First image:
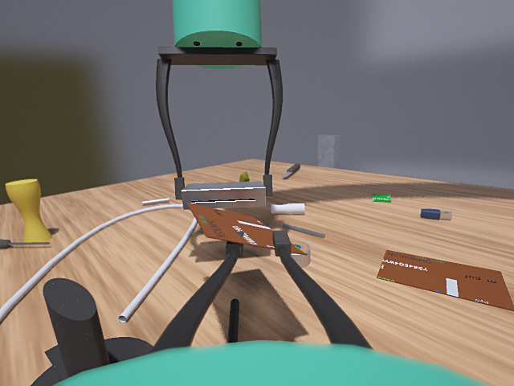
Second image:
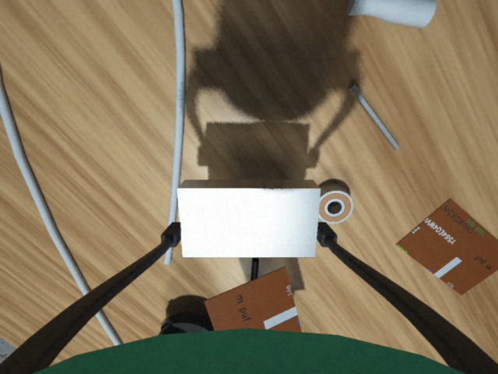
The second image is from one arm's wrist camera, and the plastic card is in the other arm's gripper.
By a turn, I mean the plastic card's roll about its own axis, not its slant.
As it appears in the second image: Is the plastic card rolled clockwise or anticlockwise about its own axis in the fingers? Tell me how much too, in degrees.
Anticlockwise, 18°
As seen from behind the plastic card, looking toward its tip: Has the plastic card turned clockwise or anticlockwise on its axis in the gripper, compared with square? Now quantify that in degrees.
Clockwise, 18°
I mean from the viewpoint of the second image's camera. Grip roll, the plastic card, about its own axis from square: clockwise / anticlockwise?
Anticlockwise
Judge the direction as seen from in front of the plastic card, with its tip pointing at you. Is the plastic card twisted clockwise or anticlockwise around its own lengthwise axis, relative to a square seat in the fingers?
Anticlockwise
